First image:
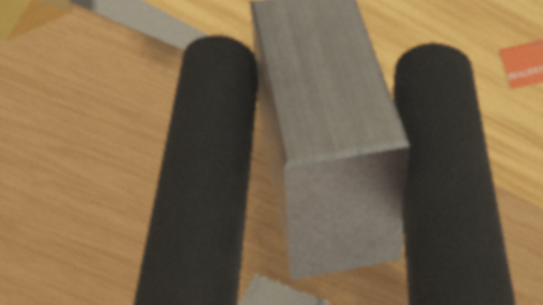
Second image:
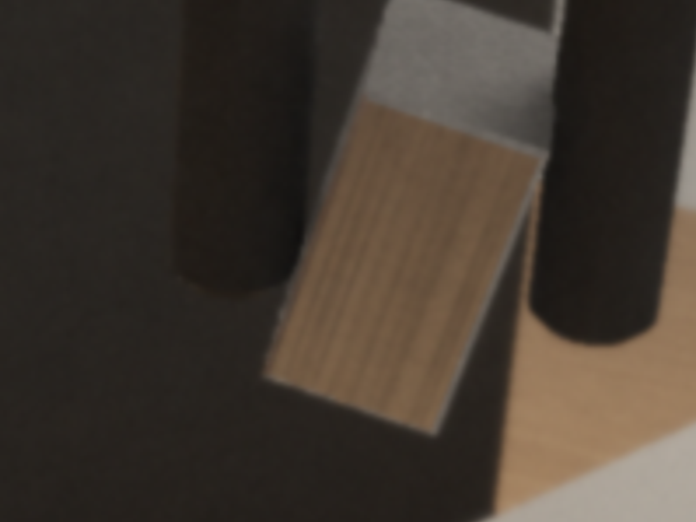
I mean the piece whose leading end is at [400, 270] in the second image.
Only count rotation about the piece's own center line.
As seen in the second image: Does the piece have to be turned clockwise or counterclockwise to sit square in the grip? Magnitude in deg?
counterclockwise, 13.7 degrees
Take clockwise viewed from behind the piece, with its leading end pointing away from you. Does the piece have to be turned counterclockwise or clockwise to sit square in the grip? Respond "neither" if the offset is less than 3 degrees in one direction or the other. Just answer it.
clockwise
